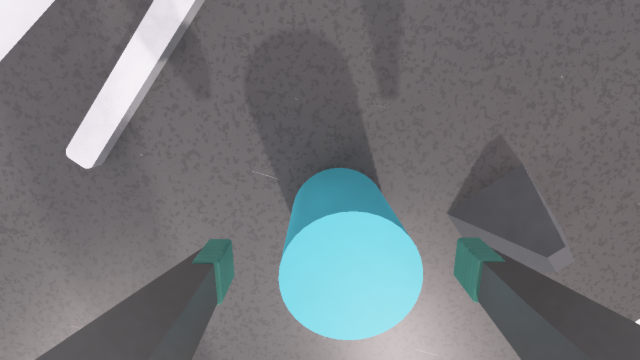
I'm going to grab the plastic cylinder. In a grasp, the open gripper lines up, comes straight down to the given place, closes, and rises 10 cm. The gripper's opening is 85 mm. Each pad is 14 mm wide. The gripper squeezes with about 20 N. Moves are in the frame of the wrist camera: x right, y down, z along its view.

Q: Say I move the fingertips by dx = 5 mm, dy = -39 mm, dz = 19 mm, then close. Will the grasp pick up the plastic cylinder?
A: No.

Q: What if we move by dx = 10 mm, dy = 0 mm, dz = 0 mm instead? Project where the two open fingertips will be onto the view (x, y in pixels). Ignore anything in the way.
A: (259, 258) and (481, 256)
